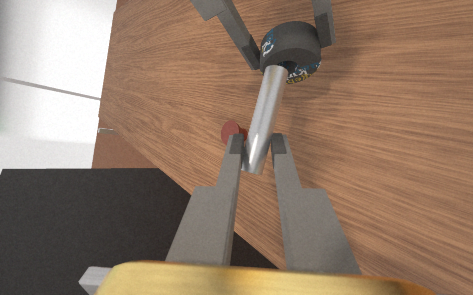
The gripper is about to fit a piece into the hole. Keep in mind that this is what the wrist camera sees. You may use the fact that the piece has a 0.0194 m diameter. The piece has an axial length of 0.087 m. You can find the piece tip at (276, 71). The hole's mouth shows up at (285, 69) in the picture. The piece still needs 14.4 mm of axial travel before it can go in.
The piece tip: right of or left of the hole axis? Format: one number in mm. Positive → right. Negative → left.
-7.9
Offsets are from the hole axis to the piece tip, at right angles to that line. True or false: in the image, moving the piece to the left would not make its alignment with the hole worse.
False
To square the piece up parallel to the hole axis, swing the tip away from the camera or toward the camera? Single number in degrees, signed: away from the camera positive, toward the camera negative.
8
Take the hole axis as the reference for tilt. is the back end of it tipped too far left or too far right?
left
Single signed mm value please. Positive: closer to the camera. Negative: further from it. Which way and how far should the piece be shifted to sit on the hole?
-17.7
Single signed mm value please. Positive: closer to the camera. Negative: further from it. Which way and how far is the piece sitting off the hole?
17.7
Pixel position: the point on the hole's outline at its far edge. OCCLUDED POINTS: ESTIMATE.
(285, 76)
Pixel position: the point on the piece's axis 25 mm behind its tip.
(269, 99)
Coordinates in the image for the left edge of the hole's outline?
(274, 70)
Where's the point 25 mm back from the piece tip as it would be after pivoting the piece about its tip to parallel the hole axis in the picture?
(276, 98)
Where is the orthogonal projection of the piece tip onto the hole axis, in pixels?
(286, 83)
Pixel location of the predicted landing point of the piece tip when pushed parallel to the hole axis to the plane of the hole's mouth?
(276, 57)
